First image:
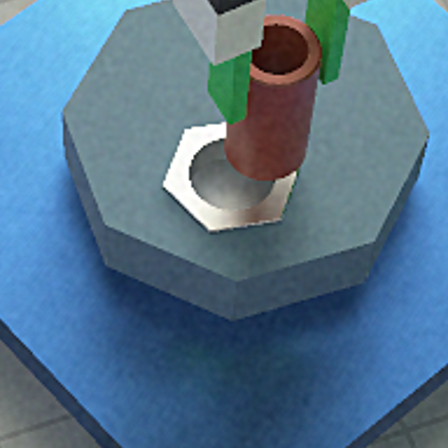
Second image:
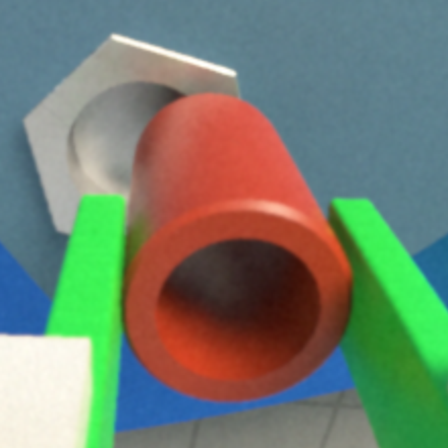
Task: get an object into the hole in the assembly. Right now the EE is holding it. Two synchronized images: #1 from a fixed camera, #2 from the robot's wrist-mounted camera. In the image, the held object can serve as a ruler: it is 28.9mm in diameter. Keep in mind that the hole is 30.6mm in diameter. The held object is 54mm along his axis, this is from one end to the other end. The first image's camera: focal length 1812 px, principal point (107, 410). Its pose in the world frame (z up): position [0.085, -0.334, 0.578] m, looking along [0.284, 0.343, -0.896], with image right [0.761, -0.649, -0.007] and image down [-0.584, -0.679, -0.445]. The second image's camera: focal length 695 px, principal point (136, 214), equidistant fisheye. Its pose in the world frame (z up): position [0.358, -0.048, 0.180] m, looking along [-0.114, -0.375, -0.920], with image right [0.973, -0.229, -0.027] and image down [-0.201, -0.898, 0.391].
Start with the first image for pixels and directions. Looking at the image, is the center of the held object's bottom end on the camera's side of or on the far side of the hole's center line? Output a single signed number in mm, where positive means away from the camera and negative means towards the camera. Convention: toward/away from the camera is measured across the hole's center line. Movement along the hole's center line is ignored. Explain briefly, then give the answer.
The first image: tip at (265, 146), hole at (232, 173)
The second image: tip at (208, 167), hole at (141, 155)
Let g be the gap along the axis, d the offset away from the first image's camera, and s the offset to the right in the first image
s ≈ 10.4 mm
In the first image it looks 10.4 mm out along the axis: 0.56 g + 0.83 d - 0.01 s = 10.4
In the second image it looks 1.4 mm out along the axis: 0.31 g - 0.81 d + 0.49 s = 1.4
Solving: g = 7.7 mm, d = 7.5 mm
=> 7.5
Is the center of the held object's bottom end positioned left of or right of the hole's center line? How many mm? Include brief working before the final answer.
Tip at (265, 146), hole at (232, 173)
Gap along the axis ≈ 7.6 mm
Pushed straight in, it lands at (263, 158)
Its miss has a component of 29.9 px right
Scale that way ≈ 2.86 px/mm
Offset = 29.9 / 2.86 = 10.5 mm
=> 10.5 mm right
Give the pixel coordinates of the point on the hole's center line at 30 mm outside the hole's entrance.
(237, 122)
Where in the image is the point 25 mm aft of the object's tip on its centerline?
(270, 102)
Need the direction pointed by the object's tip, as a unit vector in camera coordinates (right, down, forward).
[0.01, 0.44, 0.90]
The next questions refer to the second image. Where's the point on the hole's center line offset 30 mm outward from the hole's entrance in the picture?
(138, 213)
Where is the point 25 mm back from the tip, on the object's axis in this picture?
(219, 219)
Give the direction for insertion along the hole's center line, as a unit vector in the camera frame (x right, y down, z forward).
[0.03, -0.39, 0.92]
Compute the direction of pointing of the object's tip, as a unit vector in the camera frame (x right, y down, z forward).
[0.03, -0.39, 0.92]
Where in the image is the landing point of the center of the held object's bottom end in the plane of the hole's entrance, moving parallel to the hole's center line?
(206, 154)
